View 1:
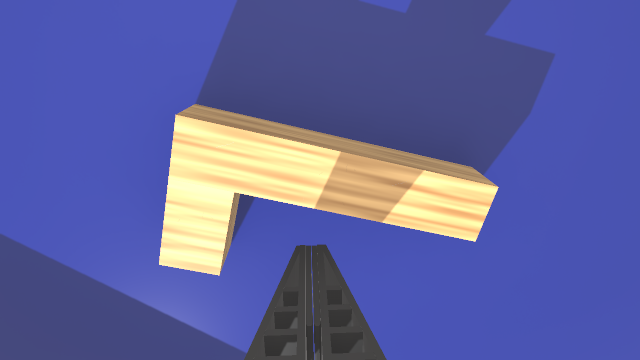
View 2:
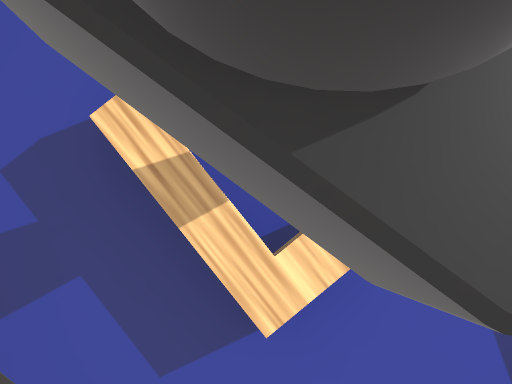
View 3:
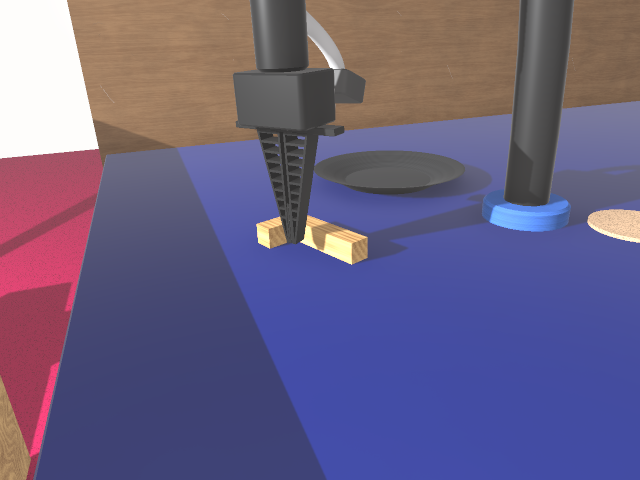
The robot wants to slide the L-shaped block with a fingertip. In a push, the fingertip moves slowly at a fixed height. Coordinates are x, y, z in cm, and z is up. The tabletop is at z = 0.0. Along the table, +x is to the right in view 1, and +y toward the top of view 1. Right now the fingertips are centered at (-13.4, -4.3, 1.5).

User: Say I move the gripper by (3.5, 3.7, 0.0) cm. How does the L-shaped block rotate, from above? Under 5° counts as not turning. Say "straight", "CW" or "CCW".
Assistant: CCW

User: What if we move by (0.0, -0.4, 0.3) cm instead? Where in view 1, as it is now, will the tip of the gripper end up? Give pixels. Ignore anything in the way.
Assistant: (311, 275)

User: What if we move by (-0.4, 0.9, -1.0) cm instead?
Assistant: (301, 227)
